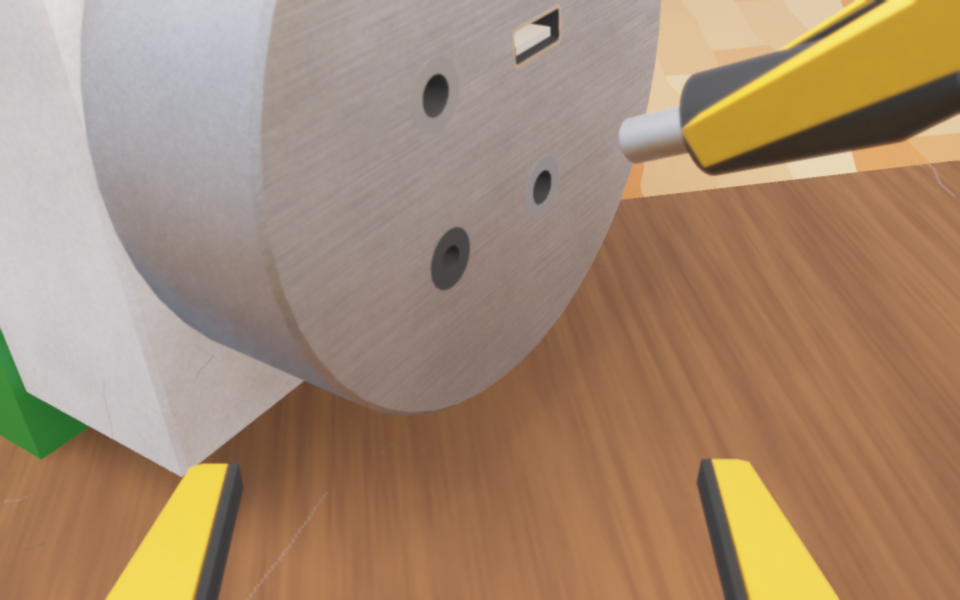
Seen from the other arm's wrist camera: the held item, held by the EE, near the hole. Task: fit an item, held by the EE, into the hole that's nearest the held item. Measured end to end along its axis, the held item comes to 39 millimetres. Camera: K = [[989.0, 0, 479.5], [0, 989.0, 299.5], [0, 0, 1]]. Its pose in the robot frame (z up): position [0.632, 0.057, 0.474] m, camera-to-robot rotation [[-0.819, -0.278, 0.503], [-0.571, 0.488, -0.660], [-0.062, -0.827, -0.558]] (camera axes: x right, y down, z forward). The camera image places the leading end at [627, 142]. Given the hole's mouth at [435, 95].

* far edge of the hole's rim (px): [448, 98]
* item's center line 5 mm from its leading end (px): [662, 134]
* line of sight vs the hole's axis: 54°
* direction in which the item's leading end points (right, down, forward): [-0.72, 0.07, 0.69]
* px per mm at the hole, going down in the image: 7.6
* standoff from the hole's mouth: 2.88 cm
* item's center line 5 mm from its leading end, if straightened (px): [665, 150]
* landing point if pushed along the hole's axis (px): [436, 100]

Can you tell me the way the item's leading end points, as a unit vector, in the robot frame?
[0.92, -0.01, -0.40]

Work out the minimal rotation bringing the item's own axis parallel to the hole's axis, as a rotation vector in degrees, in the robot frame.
[0, -24, 1]

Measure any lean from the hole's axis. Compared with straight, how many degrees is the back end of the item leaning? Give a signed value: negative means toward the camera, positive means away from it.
-12°

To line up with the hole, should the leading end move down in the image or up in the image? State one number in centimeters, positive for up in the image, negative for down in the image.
0.05

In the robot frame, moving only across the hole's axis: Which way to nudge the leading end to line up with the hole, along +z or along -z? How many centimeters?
+z, 0.06 cm

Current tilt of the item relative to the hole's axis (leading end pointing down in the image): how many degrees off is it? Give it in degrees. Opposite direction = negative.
21

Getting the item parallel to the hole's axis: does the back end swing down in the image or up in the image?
down

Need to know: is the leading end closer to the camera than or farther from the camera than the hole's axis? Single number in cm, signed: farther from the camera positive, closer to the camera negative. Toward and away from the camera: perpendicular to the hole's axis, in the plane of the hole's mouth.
0.03

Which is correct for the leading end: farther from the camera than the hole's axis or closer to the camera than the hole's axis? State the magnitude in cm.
farther, 0.03 cm
